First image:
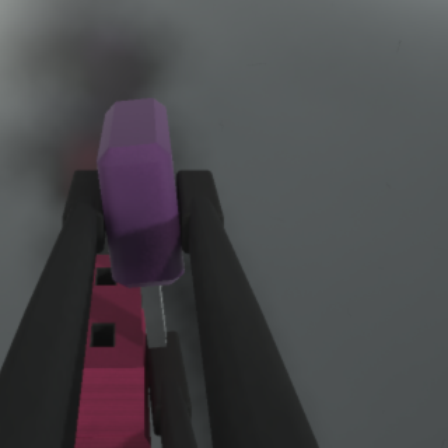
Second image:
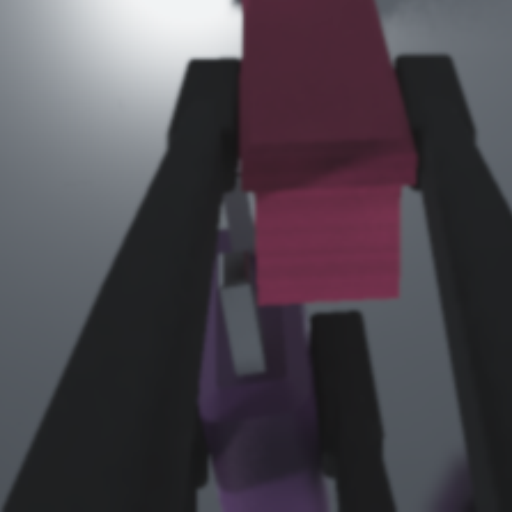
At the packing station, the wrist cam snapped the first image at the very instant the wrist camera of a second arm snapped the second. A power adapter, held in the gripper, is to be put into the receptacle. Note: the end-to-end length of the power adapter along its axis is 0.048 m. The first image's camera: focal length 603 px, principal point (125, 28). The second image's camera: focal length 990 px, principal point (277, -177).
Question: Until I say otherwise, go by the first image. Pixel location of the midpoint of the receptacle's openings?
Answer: (104, 303)
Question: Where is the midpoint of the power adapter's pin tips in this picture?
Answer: (156, 307)
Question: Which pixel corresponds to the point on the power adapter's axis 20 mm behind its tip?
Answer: (147, 231)
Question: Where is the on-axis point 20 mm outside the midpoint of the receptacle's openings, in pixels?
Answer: (103, 228)
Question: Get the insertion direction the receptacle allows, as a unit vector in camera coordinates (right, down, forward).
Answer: [0.01, 0.98, 0.20]
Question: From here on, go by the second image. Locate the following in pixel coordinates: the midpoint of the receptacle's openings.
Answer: (317, 192)
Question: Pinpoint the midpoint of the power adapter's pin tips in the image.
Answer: (232, 210)
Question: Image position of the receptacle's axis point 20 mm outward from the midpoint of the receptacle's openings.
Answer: (319, 301)
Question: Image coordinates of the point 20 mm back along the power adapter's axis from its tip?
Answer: (252, 317)
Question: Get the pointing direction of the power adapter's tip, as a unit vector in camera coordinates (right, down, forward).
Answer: [-0.13, -0.94, -0.32]
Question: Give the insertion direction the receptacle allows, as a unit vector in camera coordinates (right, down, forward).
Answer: [-0.03, -0.95, -0.30]
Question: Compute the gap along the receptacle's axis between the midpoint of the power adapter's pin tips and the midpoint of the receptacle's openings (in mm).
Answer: 1
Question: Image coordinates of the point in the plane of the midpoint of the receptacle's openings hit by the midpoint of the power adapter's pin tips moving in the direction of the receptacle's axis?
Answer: (232, 207)
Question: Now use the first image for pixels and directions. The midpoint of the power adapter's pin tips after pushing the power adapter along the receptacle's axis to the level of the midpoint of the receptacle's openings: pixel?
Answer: (156, 309)
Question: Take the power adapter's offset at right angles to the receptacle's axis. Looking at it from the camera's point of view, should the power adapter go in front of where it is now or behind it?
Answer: behind
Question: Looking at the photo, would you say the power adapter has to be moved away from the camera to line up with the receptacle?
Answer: Yes
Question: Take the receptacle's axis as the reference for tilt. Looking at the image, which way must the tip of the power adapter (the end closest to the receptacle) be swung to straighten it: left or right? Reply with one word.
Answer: left
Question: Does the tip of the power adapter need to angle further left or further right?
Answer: Further left
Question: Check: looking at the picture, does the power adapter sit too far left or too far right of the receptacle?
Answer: Too far right
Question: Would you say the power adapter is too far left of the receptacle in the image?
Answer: No
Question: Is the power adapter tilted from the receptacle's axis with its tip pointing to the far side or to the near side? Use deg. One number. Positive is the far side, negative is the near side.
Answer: -1
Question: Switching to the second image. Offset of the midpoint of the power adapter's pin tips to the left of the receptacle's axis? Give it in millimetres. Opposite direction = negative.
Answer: +13
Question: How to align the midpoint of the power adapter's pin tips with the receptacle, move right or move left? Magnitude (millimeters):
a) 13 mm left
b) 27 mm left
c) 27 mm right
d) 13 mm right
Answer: d
